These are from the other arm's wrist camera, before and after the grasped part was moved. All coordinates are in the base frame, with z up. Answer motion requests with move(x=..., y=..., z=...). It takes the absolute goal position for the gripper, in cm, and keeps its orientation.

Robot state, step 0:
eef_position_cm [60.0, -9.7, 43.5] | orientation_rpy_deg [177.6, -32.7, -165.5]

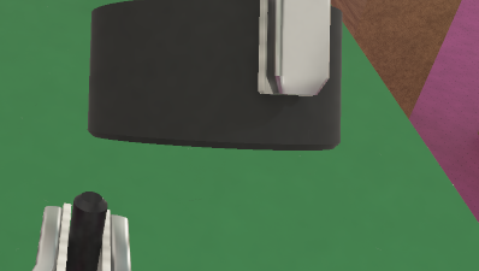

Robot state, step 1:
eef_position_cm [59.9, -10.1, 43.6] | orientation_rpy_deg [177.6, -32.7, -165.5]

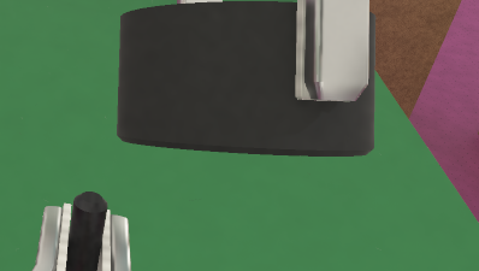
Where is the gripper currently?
[59.9, -10.1, 43.6]

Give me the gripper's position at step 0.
[60.0, -9.7, 43.5]
